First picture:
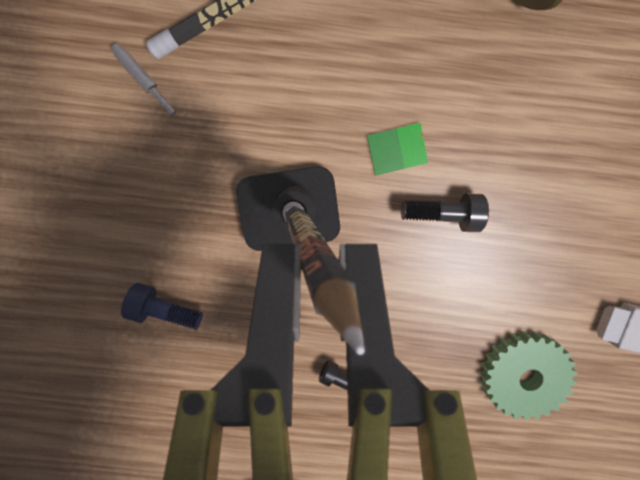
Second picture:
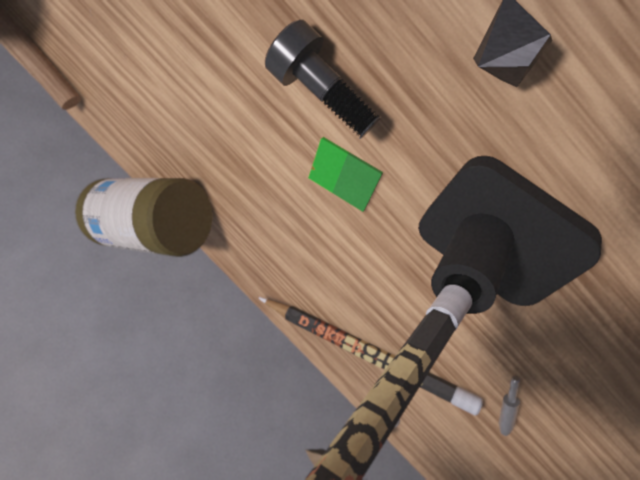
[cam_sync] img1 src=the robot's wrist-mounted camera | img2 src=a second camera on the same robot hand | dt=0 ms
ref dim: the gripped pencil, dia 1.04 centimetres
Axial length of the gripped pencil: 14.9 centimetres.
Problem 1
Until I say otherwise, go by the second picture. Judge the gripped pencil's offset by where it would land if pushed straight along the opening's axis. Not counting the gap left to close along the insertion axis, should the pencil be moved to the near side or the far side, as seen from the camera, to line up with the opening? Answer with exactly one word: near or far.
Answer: near
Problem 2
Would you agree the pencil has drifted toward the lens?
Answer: No
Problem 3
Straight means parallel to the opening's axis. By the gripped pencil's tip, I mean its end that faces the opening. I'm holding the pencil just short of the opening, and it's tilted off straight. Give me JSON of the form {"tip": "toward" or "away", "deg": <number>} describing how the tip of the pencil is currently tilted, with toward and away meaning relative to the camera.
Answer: {"tip": "away", "deg": 4}
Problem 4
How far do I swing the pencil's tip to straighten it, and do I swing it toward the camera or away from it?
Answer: 4°, toward the camera
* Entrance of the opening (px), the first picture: (293, 212)
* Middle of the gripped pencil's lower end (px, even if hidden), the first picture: (293, 212)
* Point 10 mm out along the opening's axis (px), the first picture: (292, 215)
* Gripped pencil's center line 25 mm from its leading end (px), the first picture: (297, 220)
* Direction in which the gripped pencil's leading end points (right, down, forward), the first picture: [-0.13, -0.21, 0.97]
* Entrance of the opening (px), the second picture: (461, 289)
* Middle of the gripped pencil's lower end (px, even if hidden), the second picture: (457, 296)
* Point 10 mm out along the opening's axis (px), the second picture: (453, 309)
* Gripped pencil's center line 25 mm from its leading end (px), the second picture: (426, 342)
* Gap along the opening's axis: 0.31 cm
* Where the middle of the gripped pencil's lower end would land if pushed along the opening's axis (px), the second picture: (460, 290)
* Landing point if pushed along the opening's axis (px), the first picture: (293, 211)
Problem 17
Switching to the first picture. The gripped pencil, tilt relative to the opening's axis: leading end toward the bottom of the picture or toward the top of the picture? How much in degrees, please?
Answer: 0°
